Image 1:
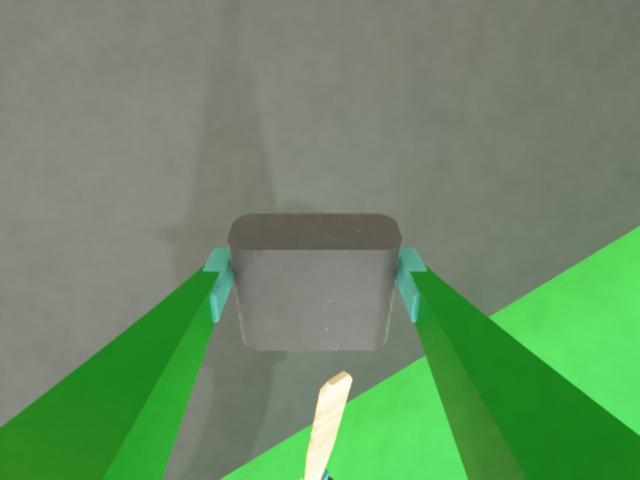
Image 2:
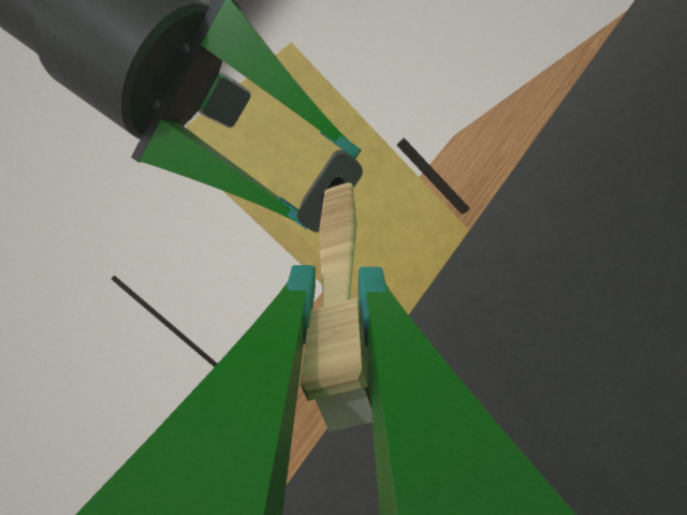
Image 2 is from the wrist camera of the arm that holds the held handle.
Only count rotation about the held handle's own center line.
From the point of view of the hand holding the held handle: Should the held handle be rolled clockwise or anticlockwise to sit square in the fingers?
Clockwise
